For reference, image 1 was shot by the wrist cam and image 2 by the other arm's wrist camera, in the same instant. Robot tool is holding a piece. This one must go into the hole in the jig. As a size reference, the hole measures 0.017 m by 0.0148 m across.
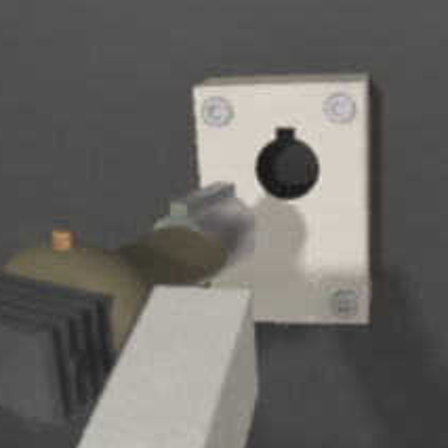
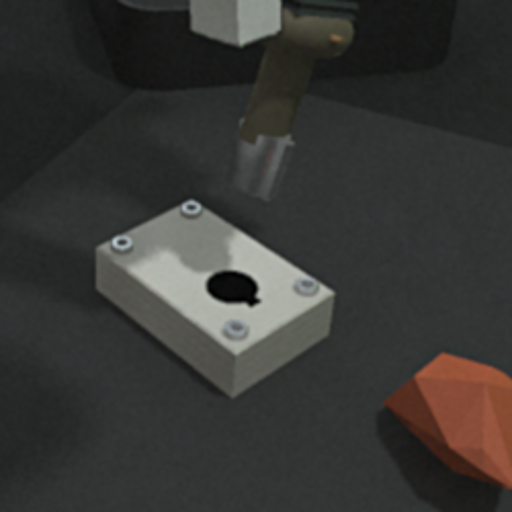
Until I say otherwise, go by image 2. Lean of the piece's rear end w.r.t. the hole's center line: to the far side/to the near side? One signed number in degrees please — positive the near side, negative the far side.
-14

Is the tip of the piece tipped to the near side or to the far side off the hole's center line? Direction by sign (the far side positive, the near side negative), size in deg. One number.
-14

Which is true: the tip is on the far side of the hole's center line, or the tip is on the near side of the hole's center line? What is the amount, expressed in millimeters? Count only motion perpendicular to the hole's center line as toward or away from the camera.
far side, 8.7 mm

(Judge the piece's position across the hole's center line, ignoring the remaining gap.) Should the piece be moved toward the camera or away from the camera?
toward the camera

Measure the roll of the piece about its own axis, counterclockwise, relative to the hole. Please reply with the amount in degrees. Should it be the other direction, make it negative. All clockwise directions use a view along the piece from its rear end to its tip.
-3

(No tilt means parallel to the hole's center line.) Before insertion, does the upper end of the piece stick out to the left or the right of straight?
right
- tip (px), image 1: (228, 226)
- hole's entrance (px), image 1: (287, 168)
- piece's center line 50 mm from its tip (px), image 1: (56, 325)
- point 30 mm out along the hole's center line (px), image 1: (264, 206)
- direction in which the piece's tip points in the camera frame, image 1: [0.35, -0.40, 0.85]
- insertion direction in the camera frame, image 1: [0.03, -0.44, 0.90]
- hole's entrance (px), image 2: (231, 286)
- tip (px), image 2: (246, 185)
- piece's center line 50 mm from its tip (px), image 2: (306, 9)
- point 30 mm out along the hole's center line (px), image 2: (238, 198)
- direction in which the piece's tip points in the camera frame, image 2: [-0.26, 0.91, 0.33]
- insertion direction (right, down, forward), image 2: [0.00, 0.85, 0.53]
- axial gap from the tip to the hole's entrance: 28.5 mm
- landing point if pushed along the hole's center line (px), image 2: (240, 268)
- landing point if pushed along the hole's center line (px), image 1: (254, 188)

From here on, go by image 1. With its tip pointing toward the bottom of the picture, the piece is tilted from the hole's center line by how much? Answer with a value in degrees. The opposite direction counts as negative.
1
